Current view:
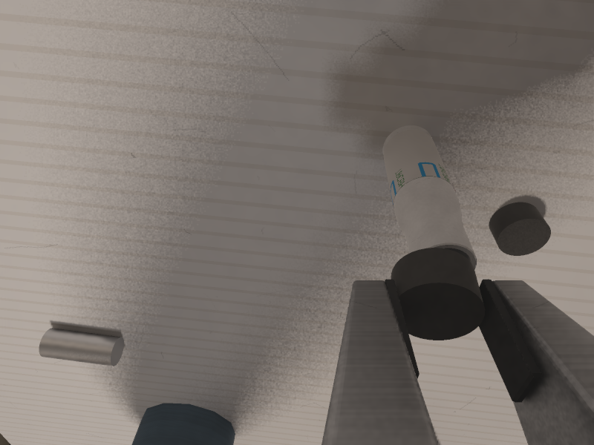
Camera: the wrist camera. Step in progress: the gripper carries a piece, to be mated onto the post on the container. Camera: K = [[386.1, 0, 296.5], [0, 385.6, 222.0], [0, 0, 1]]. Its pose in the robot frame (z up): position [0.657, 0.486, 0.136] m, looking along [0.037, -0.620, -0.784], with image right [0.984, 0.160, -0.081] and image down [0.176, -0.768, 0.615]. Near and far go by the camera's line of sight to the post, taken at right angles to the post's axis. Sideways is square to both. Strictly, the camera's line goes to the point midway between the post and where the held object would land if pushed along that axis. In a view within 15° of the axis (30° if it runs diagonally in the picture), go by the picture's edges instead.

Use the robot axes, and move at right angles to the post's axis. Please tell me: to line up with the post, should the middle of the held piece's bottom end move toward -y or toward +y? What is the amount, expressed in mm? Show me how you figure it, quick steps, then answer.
Move to the right ≈ 3.5 mm, along [0.84, 0.54, 0.00]
Move further from the camera ≈ 0.9 mm, along [0.54, -0.84, 0.00]
y: 3.5 × 0.54 + 0.9 × -0.84 = 1.1 mm
Answer: +y, 1.1 mm

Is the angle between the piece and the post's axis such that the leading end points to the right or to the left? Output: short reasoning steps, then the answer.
Leading end at (431, 276)
10 mm back along its center line: (436, 308)
If it were straight, that would be at (440, 309)
The difference has a component of 3.8 px to the left
At about 4.66 px/mm, that's 3.8 / 4.66 = 0.8 mm
Its rear end leans asin(0.8 / 10) = 5° that way, so its leading end points to the right
Answer: right

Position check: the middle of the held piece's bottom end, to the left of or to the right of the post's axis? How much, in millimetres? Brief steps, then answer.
Leading end at (431, 276), post at (444, 266)
Gap along the axis ≈ 3.2 mm
Pushed straight on, it lands at (429, 267)
Its miss has a component of 14.7 px to the left
Scale that way ≈ 4.2 px/mm
Offset = 14.7 / 4.2 = 3.5 mm
Answer: left, 3.5 mm

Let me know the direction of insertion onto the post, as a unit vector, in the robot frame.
[0.00, 0.00, -1.00]

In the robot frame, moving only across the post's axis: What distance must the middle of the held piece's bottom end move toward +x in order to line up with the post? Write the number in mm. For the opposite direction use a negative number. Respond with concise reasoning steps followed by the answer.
Move to the right ≈ 3.5 mm, along [0.84, 0.54, 0.00]
Move further from the camera ≈ 0.9 mm, along [0.54, -0.84, 0.00]
x: 3.5 × 0.84 + 0.9 × 0.54 = 3.4 mm
Answer: +3.4

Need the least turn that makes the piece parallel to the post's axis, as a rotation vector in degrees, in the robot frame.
[-1, 5, 0]

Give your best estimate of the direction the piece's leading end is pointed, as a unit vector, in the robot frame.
[0.09, 0.01, -1.00]

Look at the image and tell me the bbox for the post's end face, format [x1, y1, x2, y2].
[412, 243, 477, 287]

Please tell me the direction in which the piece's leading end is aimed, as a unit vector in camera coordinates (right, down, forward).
[0.17, -0.61, 0.78]

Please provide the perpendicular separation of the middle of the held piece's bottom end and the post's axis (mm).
3.6 mm
